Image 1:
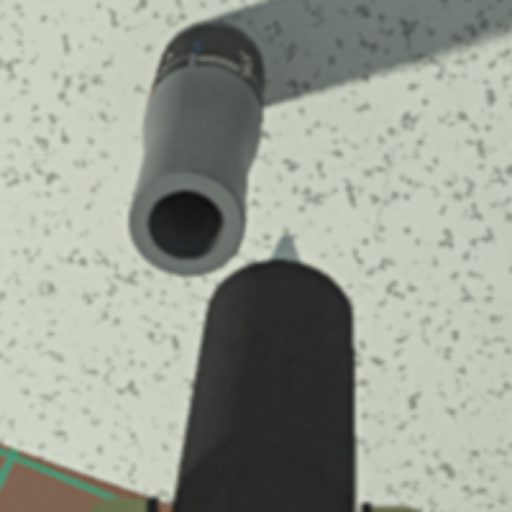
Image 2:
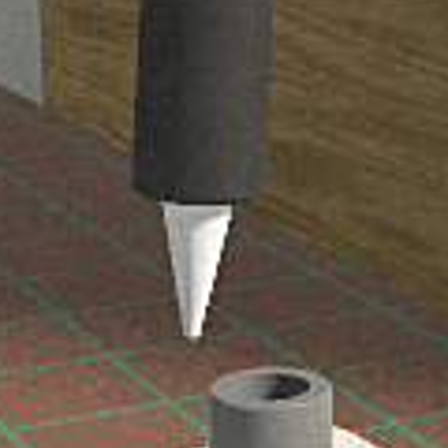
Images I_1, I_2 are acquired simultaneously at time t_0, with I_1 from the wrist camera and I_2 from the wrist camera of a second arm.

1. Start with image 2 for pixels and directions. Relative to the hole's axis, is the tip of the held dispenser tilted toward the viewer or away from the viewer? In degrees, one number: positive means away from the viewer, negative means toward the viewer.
-1

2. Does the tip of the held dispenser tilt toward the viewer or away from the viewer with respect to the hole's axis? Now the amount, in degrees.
1 deg toward

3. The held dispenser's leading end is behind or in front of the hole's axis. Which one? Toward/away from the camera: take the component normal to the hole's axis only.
behind

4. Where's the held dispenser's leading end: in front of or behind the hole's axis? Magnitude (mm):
10.7 mm behind
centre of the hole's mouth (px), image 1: [186, 225]
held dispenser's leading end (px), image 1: [286, 241]
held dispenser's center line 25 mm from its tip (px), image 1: [279, 327]
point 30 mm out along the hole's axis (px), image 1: [171, 314]
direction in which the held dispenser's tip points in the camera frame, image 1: [0.07, -0.38, 0.92]
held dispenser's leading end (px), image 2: [191, 335]
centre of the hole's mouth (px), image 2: [269, 386]
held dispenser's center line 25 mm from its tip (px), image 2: [198, 180]
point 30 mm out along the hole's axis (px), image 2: [265, 195]
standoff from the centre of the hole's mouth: 5.2 mm
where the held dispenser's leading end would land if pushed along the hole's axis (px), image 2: [192, 367]
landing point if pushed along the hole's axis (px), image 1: [285, 227]
